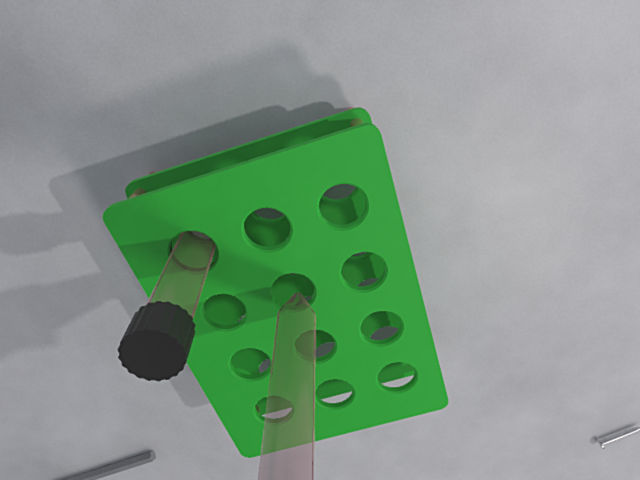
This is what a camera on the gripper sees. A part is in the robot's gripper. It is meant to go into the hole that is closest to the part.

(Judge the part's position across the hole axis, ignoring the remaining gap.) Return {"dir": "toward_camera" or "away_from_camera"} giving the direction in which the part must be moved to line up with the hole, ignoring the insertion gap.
{"dir": "toward_camera"}

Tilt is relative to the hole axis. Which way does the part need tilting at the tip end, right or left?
Left

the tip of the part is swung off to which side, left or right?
right

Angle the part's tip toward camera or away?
away

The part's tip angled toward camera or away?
toward

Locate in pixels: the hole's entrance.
[292, 293]

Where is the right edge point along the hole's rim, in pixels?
[314, 292]

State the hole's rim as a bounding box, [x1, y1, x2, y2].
[270, 274, 314, 311]

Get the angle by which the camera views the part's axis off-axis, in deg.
37.7 deg

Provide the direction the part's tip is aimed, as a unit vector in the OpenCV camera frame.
[0.00, -0.51, 0.86]

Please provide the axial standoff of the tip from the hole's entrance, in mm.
0.3 mm

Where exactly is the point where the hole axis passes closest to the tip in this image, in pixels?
[292, 293]

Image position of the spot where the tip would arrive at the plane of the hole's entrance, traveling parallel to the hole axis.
[297, 295]
